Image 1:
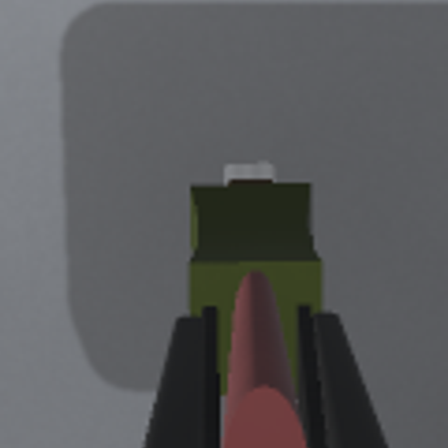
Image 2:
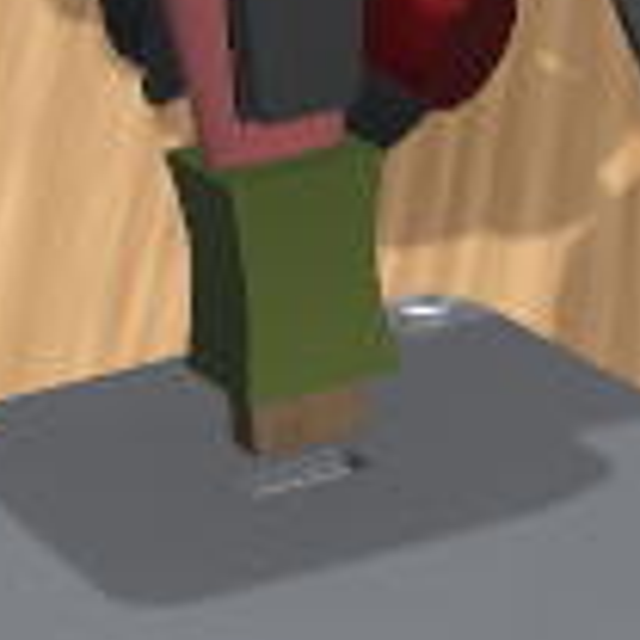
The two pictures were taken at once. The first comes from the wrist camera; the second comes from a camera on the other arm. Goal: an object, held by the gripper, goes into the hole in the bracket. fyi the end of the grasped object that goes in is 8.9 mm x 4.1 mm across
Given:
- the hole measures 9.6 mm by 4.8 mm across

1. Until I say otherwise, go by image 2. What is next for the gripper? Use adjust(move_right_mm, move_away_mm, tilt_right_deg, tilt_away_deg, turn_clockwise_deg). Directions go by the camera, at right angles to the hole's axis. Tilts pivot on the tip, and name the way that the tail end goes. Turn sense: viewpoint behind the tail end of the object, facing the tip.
adjust(0.0, 0.0, 0, 0, 0)
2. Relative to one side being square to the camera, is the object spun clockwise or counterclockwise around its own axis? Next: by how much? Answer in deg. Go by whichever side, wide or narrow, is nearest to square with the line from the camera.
24 degrees counterclockwise
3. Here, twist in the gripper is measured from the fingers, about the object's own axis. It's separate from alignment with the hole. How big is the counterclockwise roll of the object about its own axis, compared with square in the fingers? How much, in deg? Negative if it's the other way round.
0
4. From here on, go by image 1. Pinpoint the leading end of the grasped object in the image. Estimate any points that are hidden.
(250, 220)
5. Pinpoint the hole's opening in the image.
(250, 210)
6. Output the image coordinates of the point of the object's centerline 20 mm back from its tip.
(256, 318)
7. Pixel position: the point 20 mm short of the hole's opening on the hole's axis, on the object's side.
(255, 305)
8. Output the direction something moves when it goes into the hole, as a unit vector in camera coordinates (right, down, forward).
[0.00, -0.24, 0.97]
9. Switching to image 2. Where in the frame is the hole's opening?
(302, 470)
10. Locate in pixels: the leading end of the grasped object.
(299, 439)
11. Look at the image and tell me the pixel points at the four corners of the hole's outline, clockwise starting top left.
(228, 476), (345, 446), (375, 464), (257, 495)
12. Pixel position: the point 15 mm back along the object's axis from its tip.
(281, 242)
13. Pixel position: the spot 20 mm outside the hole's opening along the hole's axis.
(278, 208)
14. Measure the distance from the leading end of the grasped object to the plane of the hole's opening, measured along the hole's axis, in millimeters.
2.5
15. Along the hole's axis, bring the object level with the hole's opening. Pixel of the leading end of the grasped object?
(302, 470)
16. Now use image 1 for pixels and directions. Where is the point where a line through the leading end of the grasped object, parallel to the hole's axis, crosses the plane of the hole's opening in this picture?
(250, 210)
